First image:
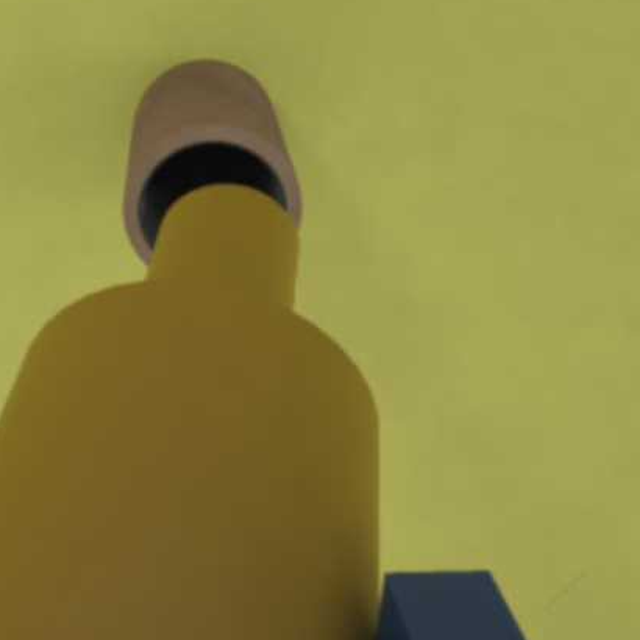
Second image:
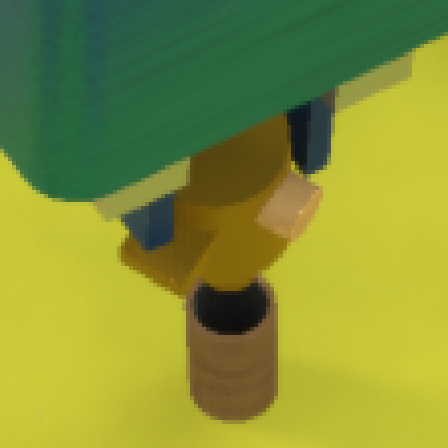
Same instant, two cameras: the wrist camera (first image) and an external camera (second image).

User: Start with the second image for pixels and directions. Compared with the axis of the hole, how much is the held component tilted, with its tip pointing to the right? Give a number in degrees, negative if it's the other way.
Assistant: 1
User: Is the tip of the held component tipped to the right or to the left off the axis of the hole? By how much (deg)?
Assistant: Right, 1°
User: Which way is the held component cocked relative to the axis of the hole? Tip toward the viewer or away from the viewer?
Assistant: Away
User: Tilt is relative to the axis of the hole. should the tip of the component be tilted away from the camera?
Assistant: no
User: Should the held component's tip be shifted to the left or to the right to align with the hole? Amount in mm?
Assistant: Left, 0.1 mm
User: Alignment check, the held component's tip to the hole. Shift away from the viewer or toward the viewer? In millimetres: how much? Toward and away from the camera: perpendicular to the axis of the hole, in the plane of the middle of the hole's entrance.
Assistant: Toward, 1.8 mm
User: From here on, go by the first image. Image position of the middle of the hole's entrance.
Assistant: (211, 211)
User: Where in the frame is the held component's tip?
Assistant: (229, 240)
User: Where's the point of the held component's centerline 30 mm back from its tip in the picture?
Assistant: (166, 547)
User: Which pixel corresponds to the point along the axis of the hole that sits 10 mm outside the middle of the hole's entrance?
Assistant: (216, 257)
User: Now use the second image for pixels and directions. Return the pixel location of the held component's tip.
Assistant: (229, 261)
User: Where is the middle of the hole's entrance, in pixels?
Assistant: (230, 303)
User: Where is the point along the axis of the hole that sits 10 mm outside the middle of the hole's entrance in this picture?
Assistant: (229, 269)
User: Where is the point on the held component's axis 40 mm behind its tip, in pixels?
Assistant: (219, 172)
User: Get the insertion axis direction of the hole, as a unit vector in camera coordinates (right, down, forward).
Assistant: [-0.03, 0.51, 0.86]
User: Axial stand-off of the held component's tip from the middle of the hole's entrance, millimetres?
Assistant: 9.9 mm
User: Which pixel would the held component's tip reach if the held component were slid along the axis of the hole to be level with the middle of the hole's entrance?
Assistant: (231, 295)
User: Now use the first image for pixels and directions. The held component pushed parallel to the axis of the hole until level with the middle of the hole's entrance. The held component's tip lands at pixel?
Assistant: (223, 196)
